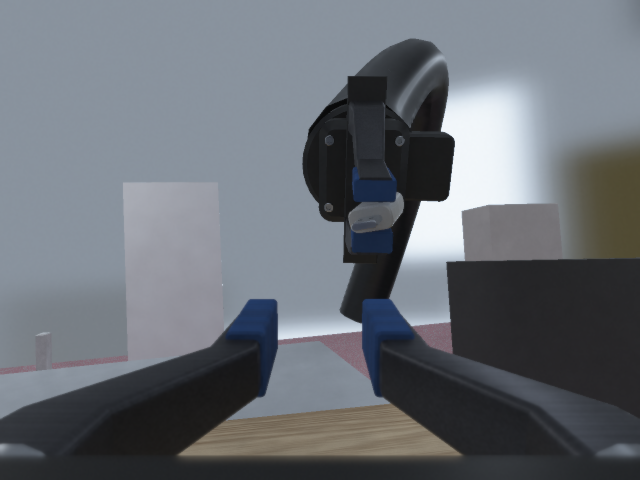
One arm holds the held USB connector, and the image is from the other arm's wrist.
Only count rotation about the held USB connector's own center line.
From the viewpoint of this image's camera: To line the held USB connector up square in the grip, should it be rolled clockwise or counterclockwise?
Clockwise

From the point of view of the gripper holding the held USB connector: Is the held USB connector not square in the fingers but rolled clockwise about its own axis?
Yes

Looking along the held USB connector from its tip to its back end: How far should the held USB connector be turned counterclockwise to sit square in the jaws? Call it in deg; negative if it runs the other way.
-16

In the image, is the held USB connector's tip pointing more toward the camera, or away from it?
Toward
